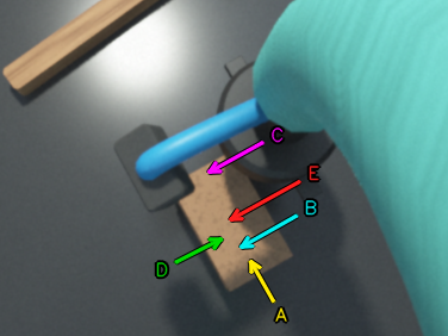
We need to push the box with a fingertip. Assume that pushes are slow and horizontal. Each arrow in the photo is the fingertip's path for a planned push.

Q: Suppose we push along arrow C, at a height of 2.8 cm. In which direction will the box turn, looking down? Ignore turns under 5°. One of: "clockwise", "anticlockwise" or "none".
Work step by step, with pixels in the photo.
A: The push goes from (262, 142) to (209, 171).
In the photo, it goes mostly left.
The center of mass is at (229, 221).
The push's line passes above the center of mass.
Pushing left, above the center of mass, turns it counterclockwise.
Answer: anticlockwise
